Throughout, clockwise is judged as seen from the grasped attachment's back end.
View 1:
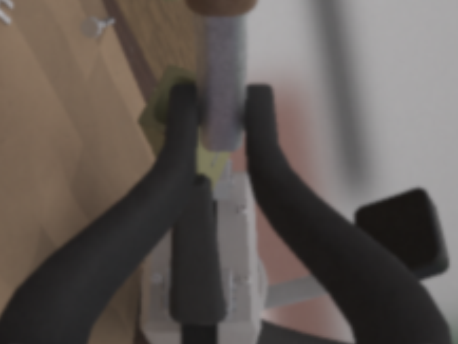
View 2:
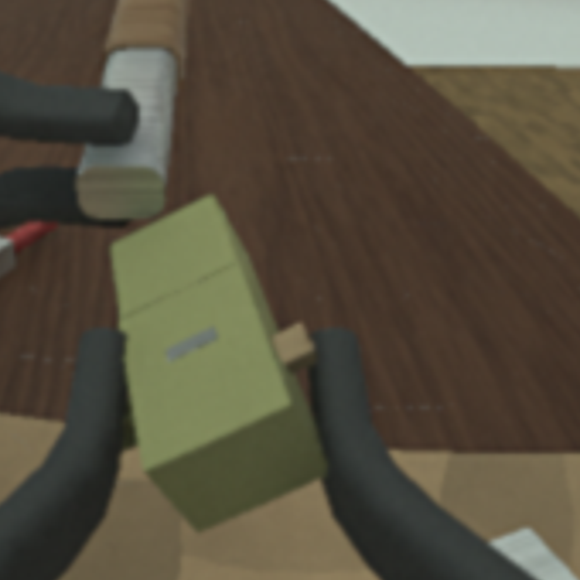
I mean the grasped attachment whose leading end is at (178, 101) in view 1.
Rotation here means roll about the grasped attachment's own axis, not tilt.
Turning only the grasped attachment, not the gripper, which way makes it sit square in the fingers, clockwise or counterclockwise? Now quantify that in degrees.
Clockwise, 25°
